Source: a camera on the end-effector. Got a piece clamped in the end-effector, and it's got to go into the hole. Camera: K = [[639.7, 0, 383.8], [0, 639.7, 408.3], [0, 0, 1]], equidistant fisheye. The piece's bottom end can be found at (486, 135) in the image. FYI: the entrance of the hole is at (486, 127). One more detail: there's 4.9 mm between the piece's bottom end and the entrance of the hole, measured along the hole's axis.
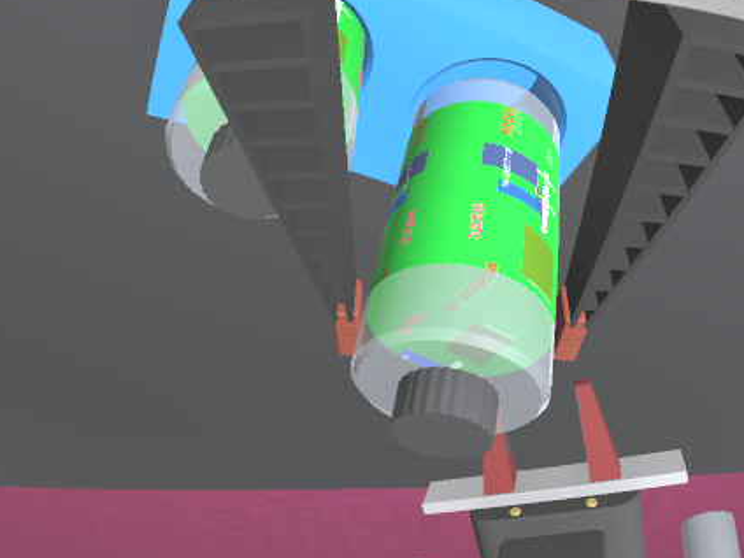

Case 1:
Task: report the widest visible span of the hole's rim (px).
150 px
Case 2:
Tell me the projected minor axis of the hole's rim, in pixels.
119 px
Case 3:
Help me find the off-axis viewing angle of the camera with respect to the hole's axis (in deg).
35 degrees
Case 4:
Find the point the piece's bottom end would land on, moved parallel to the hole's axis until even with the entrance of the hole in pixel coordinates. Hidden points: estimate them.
(485, 127)
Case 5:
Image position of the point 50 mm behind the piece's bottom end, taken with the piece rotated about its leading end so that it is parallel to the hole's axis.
(500, 235)
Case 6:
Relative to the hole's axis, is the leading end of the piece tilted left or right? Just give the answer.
Right
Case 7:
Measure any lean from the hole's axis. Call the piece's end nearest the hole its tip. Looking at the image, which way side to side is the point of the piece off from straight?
Right
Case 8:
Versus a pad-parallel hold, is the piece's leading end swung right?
Yes
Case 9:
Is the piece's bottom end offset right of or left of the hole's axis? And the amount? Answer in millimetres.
Left, 0.5 mm
